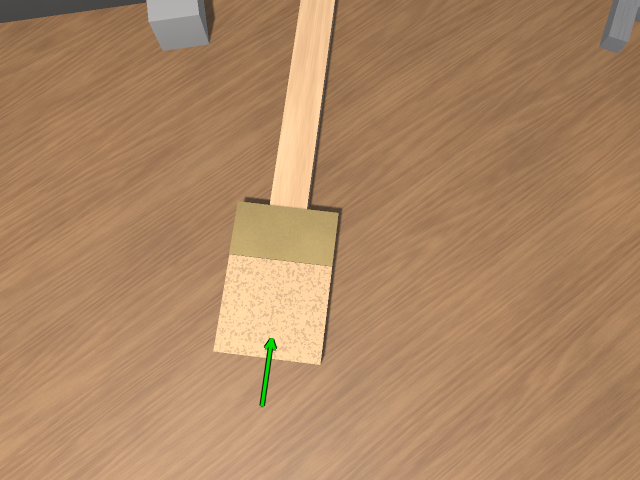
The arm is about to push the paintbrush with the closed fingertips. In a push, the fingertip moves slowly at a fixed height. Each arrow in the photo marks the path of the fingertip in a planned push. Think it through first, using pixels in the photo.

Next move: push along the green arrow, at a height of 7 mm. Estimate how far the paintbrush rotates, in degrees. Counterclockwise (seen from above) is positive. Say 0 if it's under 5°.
Center of mass: (290, 202)
Path: (262, 405) to (271, 339)
Looking along the push, its line passes 1 mm right of the center of mass.
That leaves almost no lever to turn it.
Answer: 0
